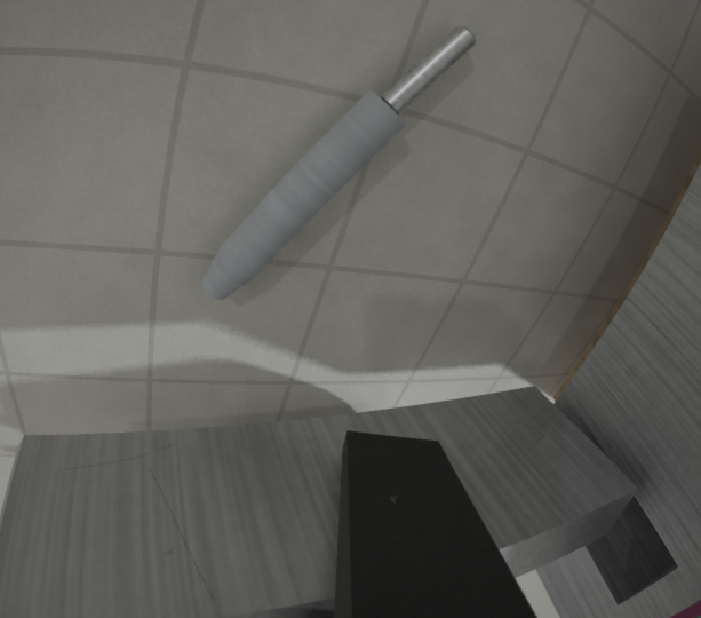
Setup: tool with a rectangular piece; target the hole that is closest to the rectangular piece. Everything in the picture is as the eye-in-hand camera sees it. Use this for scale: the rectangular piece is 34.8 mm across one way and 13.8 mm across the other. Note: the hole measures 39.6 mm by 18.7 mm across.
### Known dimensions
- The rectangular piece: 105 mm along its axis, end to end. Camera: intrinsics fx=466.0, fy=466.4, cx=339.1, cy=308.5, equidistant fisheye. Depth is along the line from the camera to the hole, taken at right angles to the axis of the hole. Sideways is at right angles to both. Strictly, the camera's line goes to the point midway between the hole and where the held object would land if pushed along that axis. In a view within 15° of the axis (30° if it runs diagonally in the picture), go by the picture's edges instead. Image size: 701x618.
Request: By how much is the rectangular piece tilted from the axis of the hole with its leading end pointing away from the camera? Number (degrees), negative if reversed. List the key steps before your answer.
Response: Leading end at [573, 456]
50 mm back along its center line: [356, 513]
If it were straight, that would be at [361, 506]
The difference has a component of 6.2 px away from the camera
At about 2.39 px/mm, that's 6.2 / 2.39 = 2.6 mm
Its rear end leans asin(2.6 / 50) = 3° that way, so its leading end points toward the camera
Final answer: -3

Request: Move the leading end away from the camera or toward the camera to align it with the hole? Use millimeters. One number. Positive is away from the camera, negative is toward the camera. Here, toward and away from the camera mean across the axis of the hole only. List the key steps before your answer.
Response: Leading end at [573, 456], hole at [602, 512]
Gap along the axis ≈ 3.0 mm
Pushed straight in, it lands at [582, 453]
Its miss has a component of 1.6 px away from the camera
Scale that way ≈ 3.48 px/mm
Offset = 1.6 / 3.48 = 0.5 mm
Final answer: -0.5

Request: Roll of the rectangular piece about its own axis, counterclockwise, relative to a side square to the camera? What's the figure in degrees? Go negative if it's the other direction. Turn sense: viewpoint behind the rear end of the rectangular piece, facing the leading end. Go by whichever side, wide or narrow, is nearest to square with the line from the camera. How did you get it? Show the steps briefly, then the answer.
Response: Across its leading end, its midline runs from [531, 411] to [621, 507]
Square to the camera, that would run from [553, 386] to [591, 527]
So it's rolled about 36° counterclockwise
Final answer: 36

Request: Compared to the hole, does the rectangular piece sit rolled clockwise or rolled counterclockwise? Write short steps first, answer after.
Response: Across its leading end, its midline runs from [531, 411] to [621, 507]
Matched to the hole, that would run from [537, 401] to [612, 517]
So it's rolled about 12° counterclockwise
Final answer: counterclockwise

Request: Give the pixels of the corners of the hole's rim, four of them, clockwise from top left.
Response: [580, 416], [678, 567], [617, 605], [537, 465]

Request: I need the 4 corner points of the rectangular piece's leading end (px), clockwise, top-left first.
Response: [539, 392], [634, 487], [608, 525], [523, 430]

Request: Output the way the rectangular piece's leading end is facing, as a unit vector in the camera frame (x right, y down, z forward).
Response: [0.94, -0.04, 0.33]
